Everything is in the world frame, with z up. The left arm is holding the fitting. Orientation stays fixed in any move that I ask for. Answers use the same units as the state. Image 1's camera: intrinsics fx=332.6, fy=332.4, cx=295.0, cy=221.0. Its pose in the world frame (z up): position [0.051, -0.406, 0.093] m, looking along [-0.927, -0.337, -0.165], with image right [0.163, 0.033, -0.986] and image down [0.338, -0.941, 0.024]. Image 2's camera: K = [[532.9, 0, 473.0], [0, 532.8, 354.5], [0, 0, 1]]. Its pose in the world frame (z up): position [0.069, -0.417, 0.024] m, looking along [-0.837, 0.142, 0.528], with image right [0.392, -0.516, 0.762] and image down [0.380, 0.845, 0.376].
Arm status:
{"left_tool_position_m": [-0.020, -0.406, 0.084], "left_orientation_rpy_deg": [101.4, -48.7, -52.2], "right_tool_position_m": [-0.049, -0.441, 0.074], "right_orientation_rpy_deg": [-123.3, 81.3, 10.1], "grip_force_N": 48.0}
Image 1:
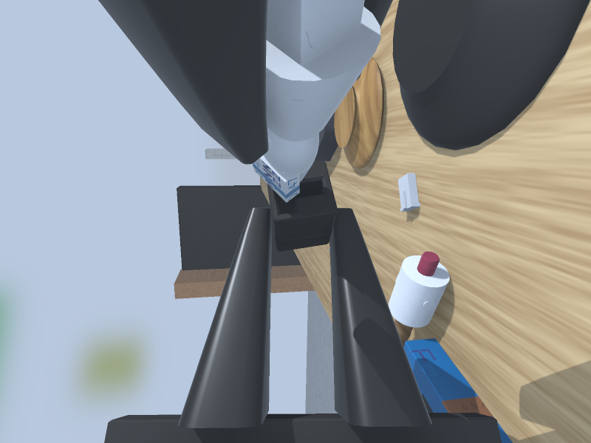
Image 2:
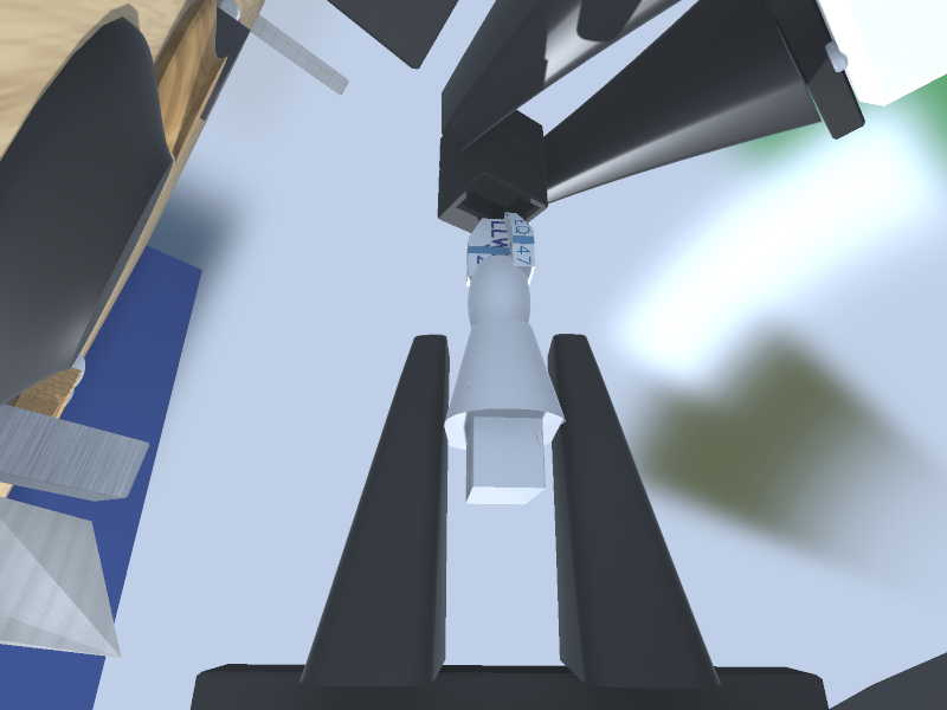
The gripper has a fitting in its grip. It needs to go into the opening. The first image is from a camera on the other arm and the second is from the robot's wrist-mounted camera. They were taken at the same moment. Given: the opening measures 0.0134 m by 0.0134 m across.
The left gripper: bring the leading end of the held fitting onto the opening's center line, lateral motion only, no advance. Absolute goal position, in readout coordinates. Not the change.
[-0.019, -0.407, 0.081]
